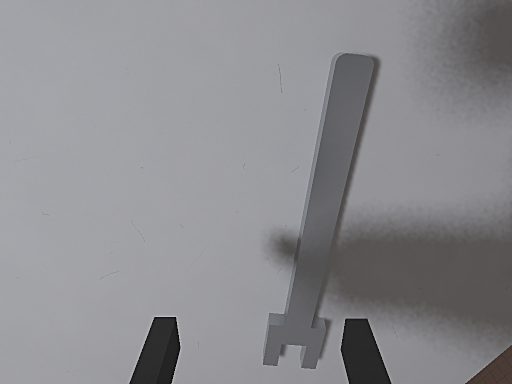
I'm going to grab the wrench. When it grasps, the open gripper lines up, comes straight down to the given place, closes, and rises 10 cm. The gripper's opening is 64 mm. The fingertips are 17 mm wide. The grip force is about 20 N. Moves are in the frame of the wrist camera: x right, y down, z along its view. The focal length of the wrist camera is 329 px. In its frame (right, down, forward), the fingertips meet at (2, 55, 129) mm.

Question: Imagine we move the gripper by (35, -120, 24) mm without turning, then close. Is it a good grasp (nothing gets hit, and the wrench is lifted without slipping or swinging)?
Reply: No.
